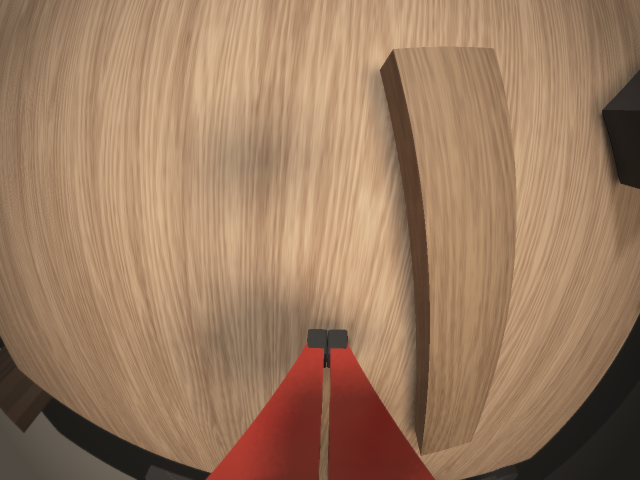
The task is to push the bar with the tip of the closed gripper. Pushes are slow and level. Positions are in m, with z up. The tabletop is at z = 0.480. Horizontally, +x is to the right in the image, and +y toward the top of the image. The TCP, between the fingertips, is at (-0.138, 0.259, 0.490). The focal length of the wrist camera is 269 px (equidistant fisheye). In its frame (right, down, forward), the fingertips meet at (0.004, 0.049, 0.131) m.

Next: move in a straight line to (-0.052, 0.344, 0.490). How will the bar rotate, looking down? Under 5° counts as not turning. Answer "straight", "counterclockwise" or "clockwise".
clockwise

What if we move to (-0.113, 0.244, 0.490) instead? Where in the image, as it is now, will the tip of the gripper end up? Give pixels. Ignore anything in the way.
(373, 356)

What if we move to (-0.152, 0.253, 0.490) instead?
(300, 343)

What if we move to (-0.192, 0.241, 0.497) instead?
(227, 361)

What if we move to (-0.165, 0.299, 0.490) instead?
(268, 265)

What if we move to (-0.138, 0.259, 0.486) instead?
(327, 332)
